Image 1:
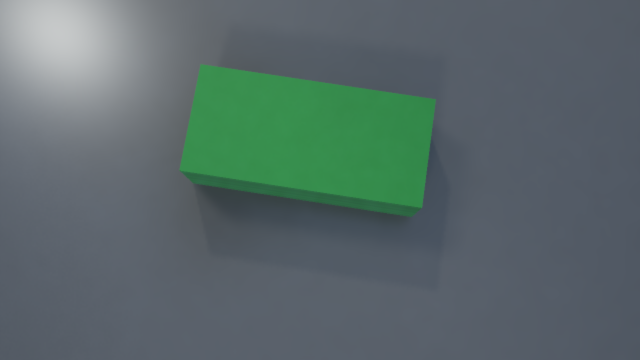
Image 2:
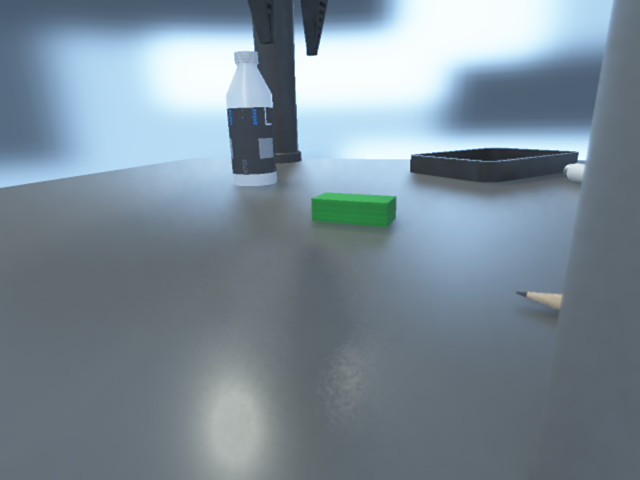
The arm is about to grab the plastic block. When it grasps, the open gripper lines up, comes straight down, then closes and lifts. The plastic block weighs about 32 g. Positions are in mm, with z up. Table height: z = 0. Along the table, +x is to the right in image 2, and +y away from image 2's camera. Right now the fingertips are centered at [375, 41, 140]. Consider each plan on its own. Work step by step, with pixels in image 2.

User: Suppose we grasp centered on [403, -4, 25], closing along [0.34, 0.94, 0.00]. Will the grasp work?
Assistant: Open fingertips: [311, 194] and [338, 180]
Their height above the table: 25 mm
Way in: clear.
Between the pads: nothing. They close 6 mm short of it.
Answer: No.

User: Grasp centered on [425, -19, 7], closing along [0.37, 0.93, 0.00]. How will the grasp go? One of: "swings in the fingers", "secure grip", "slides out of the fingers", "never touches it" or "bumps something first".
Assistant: Open fingertips: [339, 221] and [364, 202]
Their height above the table: 7 mm
Way in: clear.
The fingers overlap it by 12 mm from their tips.
Width at the pads: 29 mm
Once gripped, the pads press on it head-on.
Weight: about 32 g
Center of mass: [353, 208], 1 mm horizontally from the middle of where it's gripped
The pads can hold that.
Answer: secure grip
